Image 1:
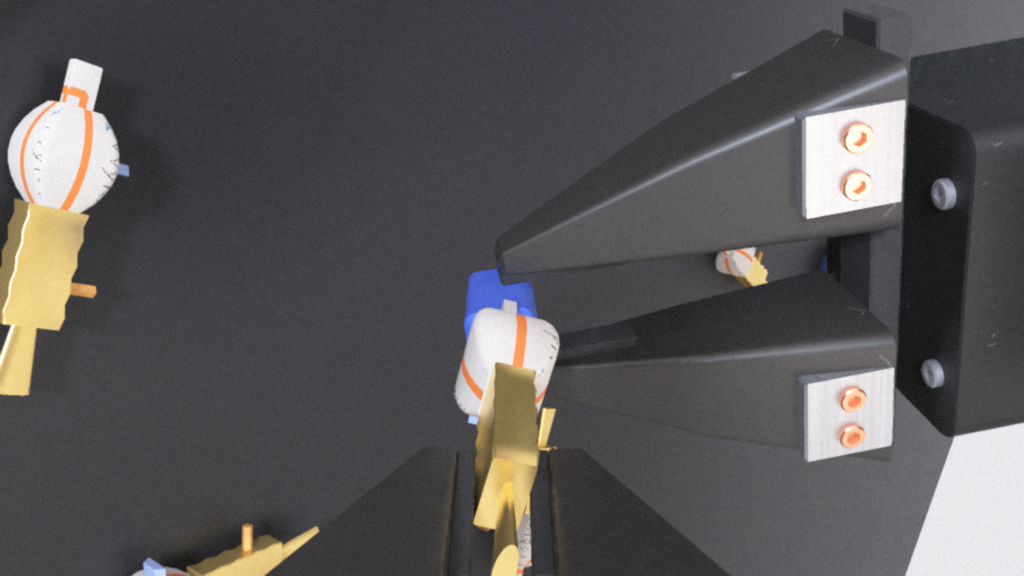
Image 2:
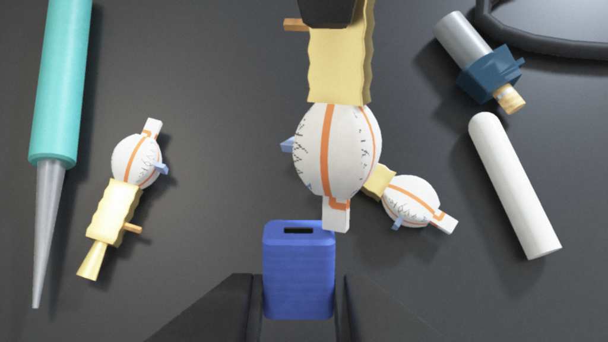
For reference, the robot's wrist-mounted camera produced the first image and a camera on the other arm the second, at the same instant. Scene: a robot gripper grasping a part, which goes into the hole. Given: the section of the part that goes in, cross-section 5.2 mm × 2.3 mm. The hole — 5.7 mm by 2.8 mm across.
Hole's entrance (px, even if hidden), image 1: (505, 351)
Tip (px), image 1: (506, 313)
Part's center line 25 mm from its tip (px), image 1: (506, 392)
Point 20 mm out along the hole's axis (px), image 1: (504, 415)
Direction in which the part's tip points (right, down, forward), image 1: [0.01, -0.44, 0.90]
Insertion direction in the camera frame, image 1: [0.01, -0.44, 0.90]
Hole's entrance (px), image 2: (298, 230)
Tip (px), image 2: (335, 229)
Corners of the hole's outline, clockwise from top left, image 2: (285, 227), (312, 227), (312, 233), (284, 232)
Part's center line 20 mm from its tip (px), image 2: (338, 135)
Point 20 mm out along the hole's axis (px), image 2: (299, 137)
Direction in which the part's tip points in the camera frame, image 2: [-0.01, 0.95, 0.31]
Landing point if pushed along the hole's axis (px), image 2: (335, 233)
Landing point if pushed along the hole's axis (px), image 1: (506, 311)

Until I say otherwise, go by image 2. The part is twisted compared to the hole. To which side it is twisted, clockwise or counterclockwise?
Clockwise

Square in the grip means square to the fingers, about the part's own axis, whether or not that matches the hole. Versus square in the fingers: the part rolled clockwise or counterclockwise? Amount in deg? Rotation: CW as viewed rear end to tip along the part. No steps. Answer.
13.8° clockwise

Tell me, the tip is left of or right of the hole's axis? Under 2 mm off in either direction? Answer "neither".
Right

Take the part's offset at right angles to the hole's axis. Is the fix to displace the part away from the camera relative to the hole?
Yes

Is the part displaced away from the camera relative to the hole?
No
